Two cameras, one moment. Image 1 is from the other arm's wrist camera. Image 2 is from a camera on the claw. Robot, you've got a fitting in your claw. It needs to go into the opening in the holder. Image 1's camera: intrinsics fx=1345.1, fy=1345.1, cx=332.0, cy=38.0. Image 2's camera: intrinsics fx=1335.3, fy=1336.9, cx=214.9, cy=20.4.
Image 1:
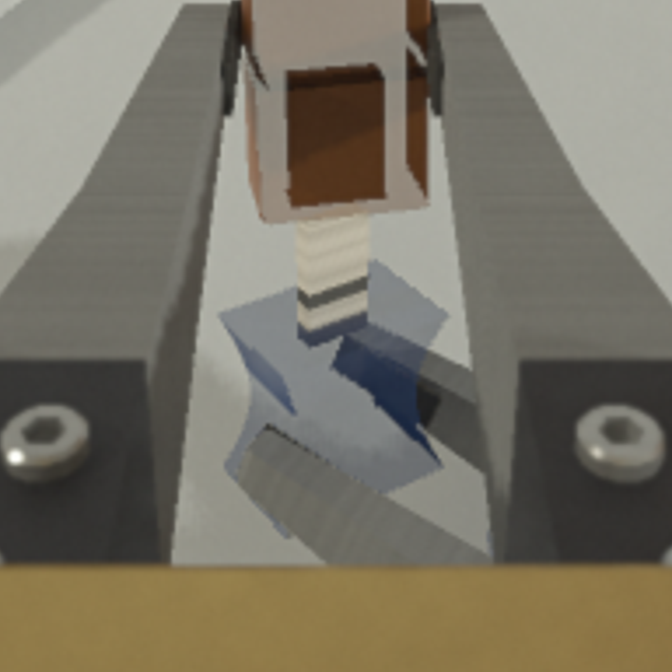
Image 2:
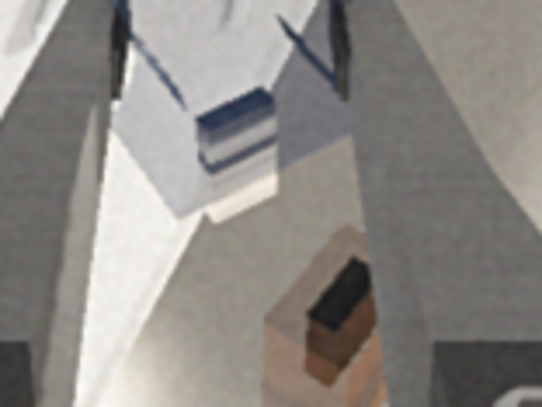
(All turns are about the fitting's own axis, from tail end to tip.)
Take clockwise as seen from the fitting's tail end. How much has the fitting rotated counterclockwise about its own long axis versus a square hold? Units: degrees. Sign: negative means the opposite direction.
+31
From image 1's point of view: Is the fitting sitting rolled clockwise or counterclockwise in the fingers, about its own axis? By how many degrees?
clockwise, 31°
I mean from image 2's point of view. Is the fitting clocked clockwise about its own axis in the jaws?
no
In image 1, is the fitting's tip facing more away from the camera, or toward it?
toward
